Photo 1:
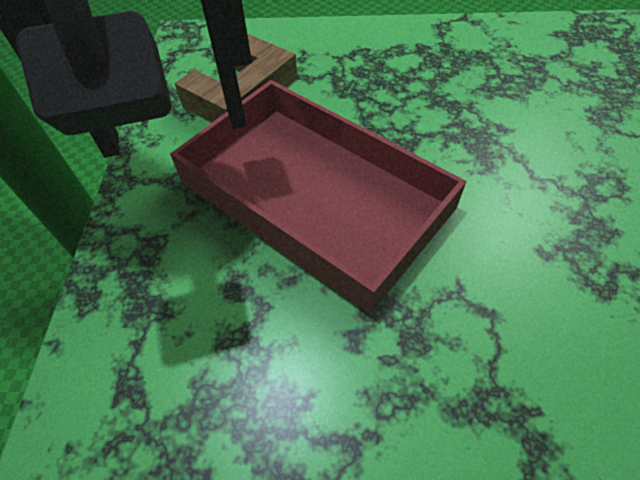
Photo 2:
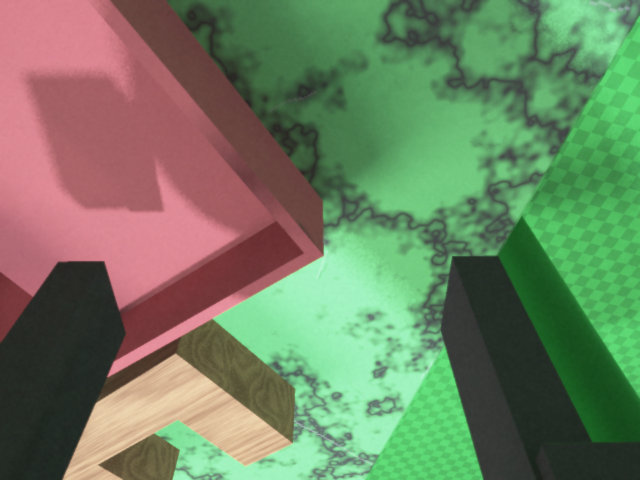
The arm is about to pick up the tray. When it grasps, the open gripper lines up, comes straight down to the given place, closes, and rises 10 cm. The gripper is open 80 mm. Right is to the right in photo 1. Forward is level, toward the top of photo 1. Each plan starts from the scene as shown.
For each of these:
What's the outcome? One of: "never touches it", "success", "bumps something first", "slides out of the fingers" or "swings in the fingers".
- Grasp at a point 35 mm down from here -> success
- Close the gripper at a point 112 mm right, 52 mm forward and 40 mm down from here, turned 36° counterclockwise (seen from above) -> success
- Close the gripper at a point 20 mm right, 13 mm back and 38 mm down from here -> success
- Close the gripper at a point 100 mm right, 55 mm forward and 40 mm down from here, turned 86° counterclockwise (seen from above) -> success
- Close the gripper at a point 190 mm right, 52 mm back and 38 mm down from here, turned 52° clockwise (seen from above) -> success
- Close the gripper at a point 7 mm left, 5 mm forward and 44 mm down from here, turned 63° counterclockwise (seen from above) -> slides out of the fingers
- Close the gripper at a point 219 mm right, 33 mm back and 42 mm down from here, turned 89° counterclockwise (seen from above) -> slides out of the fingers
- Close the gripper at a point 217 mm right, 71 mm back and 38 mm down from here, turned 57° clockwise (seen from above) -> success
